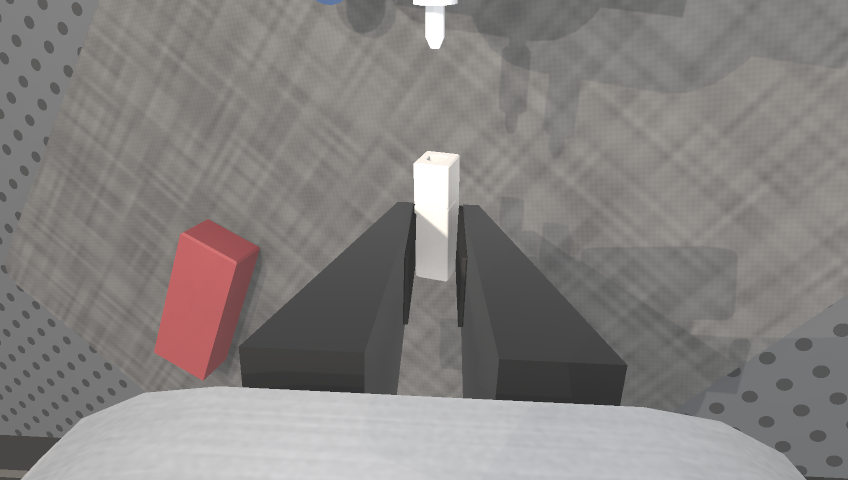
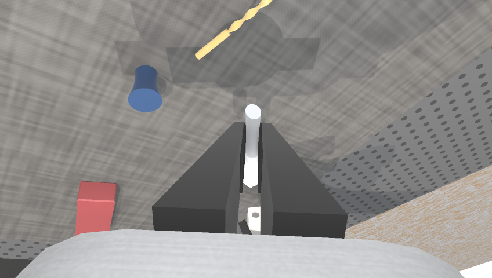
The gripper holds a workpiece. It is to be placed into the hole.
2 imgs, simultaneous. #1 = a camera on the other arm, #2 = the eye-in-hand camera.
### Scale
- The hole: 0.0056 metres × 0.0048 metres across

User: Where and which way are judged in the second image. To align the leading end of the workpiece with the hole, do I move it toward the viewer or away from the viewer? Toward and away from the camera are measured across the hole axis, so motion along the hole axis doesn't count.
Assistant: toward

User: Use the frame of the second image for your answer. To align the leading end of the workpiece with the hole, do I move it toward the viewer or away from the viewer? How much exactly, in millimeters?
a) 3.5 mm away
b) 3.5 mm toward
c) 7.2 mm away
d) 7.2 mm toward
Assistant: d

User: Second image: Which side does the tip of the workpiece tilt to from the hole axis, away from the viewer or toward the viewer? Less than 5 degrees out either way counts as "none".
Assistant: none

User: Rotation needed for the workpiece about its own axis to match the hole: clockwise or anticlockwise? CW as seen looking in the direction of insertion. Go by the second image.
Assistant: clockwise
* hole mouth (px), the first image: (436, 158)
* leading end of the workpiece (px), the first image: (435, 48)
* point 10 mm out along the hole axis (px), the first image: (436, 120)
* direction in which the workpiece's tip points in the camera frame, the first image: [0.01, 0.88, 0.47]
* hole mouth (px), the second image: (255, 214)
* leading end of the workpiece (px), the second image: (250, 185)
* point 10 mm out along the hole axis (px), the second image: (256, 208)
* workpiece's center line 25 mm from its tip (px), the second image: (251, 164)
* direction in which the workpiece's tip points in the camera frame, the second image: [-0.01, 0.57, 0.82]
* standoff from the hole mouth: 26.0 mm
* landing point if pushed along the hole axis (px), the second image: (249, 203)
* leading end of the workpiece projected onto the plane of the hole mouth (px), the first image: (435, 147)
